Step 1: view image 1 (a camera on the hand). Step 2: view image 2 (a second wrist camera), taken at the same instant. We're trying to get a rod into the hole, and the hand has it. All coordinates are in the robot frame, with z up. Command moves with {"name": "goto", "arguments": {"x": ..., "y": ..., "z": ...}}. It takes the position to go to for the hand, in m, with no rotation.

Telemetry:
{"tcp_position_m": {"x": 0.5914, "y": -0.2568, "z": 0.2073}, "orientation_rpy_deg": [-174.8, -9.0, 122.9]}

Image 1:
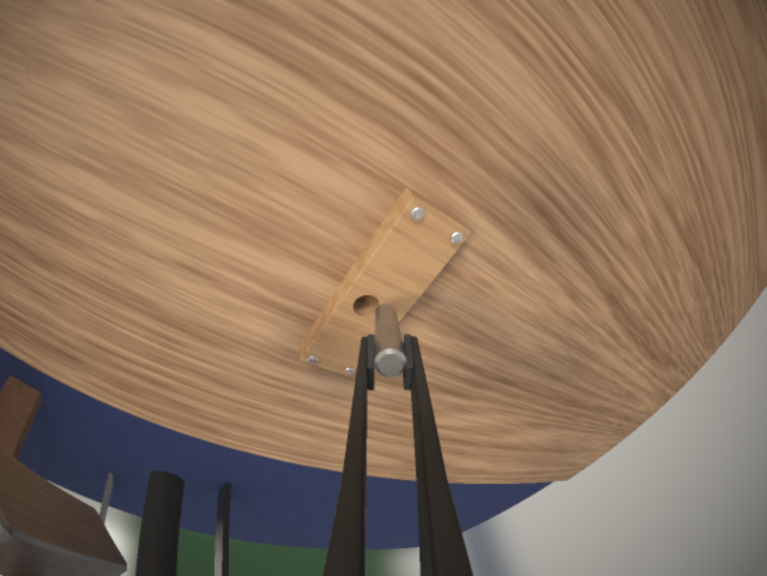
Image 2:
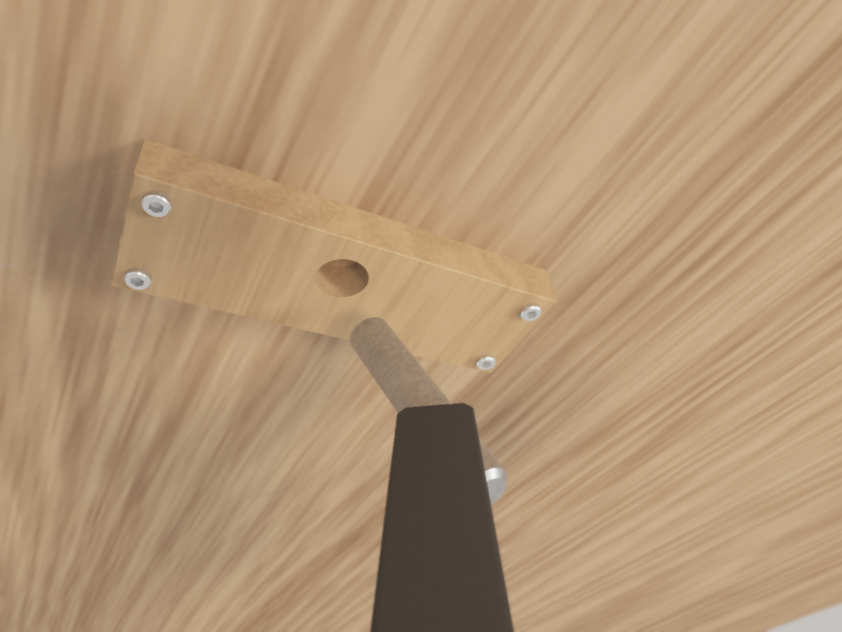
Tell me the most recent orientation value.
[-174.8, -9.0, 122.9]
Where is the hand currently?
{"x": 0.5914, "y": -0.2568, "z": 0.2073}
